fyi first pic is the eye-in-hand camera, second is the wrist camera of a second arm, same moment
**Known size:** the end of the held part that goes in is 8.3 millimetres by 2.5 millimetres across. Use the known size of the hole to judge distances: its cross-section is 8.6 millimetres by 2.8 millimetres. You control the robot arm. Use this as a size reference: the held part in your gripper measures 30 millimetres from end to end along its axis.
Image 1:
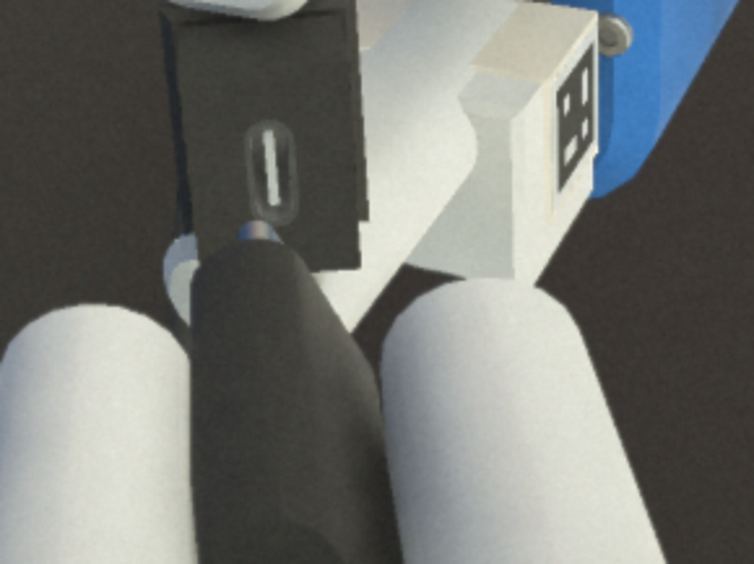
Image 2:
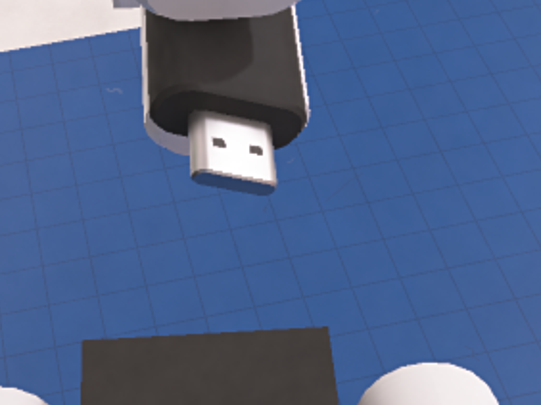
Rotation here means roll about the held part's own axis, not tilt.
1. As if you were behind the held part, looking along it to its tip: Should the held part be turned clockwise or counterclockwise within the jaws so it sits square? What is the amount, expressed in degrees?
Clockwise, 24°
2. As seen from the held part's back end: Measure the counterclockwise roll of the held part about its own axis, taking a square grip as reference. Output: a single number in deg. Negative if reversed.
+24
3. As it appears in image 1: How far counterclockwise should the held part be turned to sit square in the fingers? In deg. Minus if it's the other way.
-24
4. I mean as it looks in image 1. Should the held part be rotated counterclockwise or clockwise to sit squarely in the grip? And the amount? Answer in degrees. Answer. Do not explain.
Clockwise, 24°
